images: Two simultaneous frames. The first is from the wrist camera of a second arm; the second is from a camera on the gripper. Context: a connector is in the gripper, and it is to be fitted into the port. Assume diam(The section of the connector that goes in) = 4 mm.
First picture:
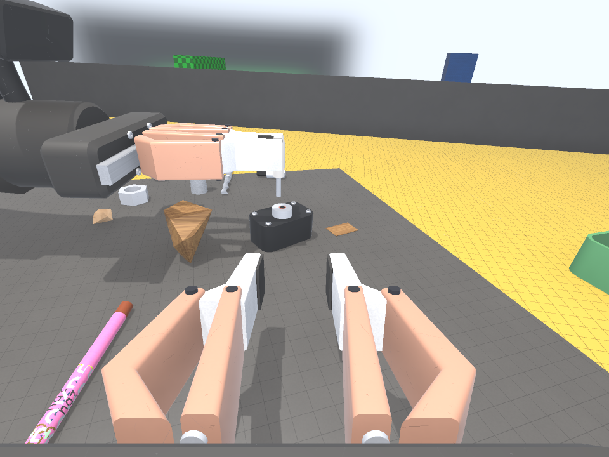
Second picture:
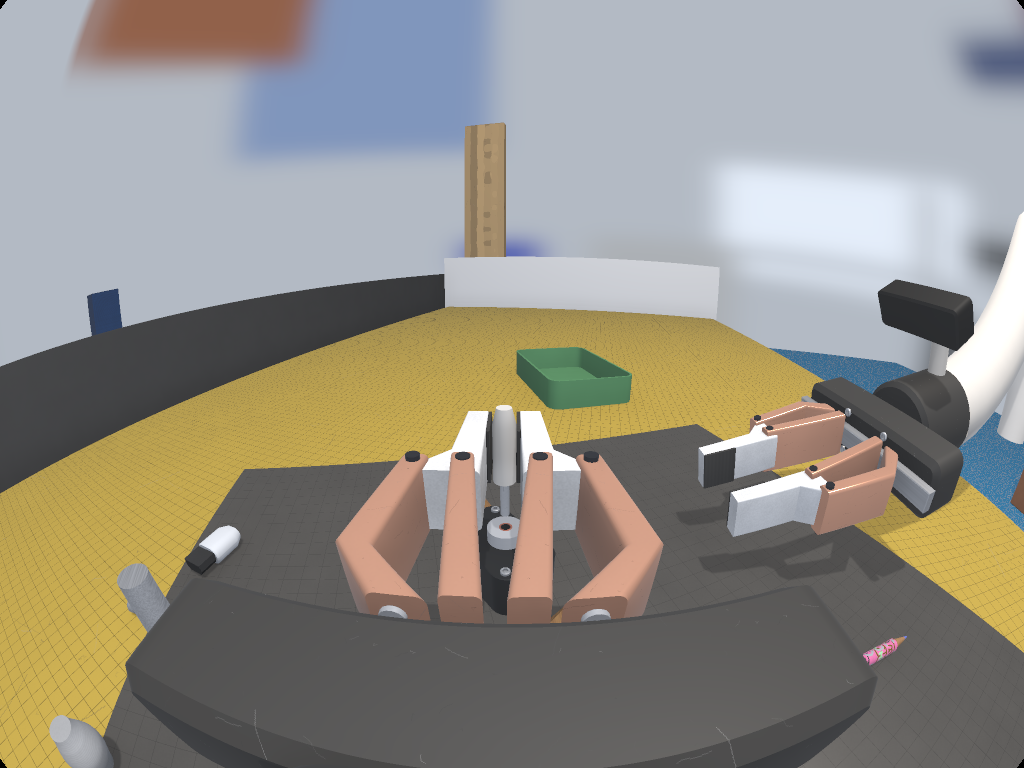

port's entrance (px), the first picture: (282, 207)
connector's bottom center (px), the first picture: (278, 196)
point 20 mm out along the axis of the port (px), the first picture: (282, 184)
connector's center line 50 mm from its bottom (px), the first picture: (278, 134)
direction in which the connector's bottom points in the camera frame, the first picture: [-0.04, 0.87, 0.49]
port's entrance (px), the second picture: (505, 526)
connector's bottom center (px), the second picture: (505, 514)
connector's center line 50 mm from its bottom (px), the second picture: (504, 409)
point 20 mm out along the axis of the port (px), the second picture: (505, 491)
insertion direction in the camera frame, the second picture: [0.00, 0.96, 0.30]
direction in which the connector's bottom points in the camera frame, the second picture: [0.00, 0.96, 0.30]
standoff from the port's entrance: 9.5 mm
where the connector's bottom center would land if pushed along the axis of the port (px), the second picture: (505, 531)
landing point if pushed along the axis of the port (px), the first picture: (278, 207)
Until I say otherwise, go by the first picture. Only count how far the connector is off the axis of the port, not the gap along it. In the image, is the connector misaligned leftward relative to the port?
Yes
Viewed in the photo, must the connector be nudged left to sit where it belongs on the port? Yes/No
No
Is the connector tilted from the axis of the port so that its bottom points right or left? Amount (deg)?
0.0°
